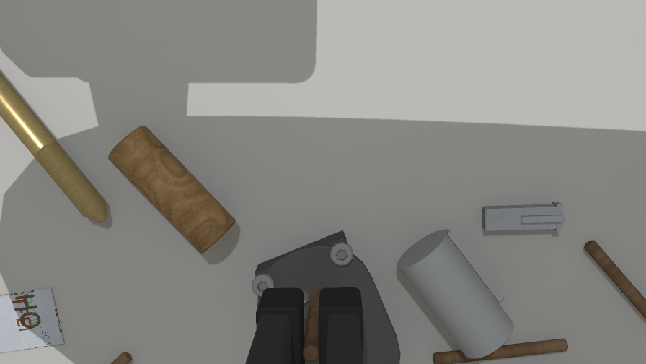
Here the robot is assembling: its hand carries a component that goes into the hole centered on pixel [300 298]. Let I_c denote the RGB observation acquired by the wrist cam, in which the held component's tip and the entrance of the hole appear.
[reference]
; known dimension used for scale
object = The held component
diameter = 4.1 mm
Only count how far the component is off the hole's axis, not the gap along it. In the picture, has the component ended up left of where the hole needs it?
No

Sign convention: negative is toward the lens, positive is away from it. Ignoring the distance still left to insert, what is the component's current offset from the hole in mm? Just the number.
-2.2

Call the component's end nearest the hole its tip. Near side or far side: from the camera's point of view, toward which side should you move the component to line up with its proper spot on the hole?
Far side

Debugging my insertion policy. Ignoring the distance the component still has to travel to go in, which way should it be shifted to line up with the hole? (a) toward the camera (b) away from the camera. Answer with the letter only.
b
